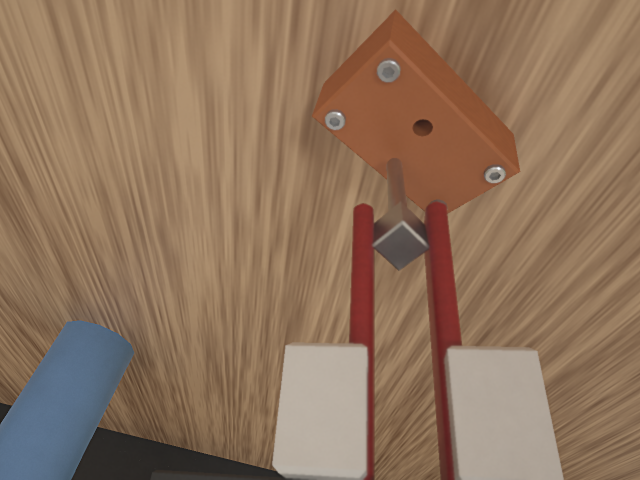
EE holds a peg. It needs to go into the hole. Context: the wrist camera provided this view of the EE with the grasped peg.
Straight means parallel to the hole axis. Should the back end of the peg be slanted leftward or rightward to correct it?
It should be slanted leftward.
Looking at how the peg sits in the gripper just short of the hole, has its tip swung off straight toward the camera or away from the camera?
Its tip has swung 16.4° away from the camera.
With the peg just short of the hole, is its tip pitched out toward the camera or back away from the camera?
Back away from the camera
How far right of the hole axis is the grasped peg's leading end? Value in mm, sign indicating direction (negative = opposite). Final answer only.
-7.5
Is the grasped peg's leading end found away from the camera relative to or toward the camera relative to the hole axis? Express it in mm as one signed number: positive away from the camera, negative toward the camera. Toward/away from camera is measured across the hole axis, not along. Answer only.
+10.9
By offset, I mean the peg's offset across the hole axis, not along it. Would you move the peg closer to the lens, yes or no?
Yes
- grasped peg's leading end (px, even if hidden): (394, 164)
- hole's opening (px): (422, 127)
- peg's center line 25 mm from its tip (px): (396, 198)
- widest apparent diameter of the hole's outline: 20 px
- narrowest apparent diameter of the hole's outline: 17 px
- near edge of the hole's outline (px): (423, 119)
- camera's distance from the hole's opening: 14.3 cm
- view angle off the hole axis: 32.8°
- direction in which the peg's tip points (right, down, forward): [0.11, -0.51, 0.86]
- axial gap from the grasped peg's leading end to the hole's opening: 4.3 mm
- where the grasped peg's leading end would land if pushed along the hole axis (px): (395, 156)
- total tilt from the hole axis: 17.1°
